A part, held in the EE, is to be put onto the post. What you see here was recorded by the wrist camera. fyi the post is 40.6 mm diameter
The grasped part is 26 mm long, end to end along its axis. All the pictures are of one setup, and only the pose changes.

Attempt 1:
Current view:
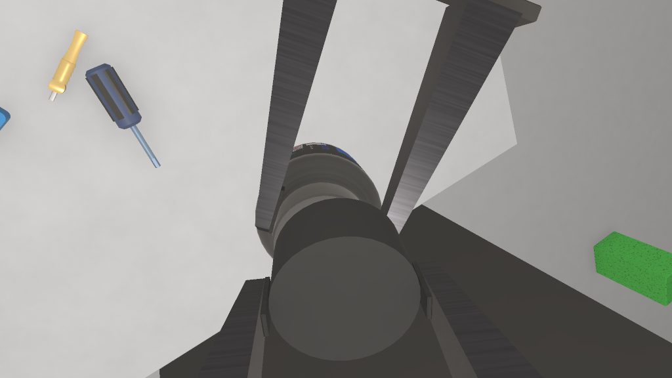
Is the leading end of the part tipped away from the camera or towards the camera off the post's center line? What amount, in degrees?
9.7° towards
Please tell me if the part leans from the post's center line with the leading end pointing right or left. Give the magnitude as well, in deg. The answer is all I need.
2.9° right
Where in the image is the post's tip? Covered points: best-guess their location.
[324, 245]
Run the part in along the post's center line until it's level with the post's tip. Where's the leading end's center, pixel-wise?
[335, 243]
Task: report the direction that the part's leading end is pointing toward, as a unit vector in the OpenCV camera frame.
[-0.08, -0.39, 0.92]

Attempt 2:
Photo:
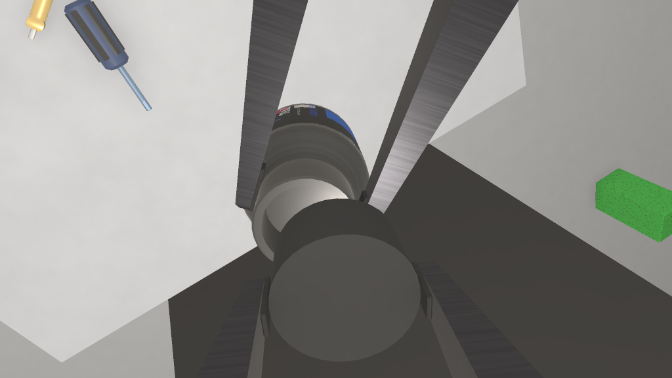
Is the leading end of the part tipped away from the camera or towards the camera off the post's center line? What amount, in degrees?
1.6° away
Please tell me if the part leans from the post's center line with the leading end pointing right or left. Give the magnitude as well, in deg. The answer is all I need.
0.0°
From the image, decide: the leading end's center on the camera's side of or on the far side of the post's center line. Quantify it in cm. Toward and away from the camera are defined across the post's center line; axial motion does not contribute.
0.7 cm to the far side
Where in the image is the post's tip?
[306, 226]
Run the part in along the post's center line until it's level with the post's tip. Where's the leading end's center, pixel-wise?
[335, 239]
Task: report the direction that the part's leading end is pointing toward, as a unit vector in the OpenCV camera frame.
[-0.07, -0.37, 0.93]

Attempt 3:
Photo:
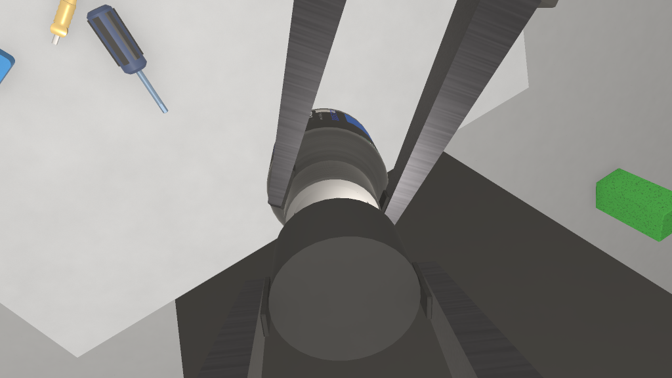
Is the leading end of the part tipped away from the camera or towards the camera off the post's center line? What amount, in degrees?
0.0°
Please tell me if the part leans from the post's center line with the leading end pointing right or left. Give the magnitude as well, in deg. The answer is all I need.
0.0°
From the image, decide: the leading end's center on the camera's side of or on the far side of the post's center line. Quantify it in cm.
0.0 cm
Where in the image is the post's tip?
[333, 223]
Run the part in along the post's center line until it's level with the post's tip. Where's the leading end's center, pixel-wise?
[333, 223]
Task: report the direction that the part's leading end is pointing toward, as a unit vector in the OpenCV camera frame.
[-0.08, -0.39, 0.92]
